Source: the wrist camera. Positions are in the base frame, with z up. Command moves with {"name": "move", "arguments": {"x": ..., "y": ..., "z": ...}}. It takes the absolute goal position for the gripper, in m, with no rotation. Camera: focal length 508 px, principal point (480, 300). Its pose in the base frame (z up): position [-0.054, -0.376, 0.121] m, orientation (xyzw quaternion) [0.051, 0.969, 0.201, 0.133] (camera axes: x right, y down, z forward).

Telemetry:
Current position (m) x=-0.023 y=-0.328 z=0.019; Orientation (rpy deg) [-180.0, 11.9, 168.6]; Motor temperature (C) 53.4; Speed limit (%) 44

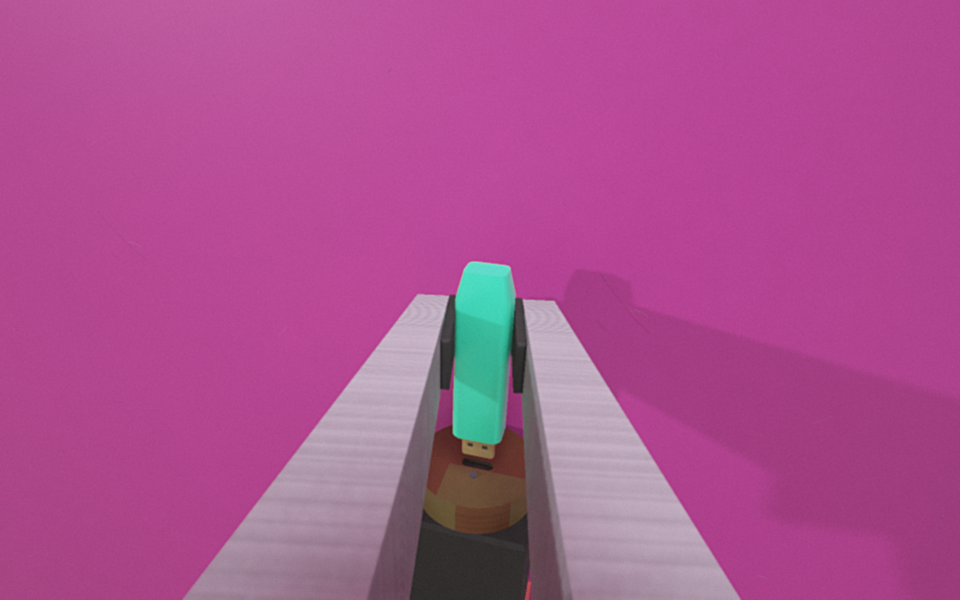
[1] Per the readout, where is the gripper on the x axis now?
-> -0.023
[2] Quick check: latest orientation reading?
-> [-180.0, 11.9, 168.6]
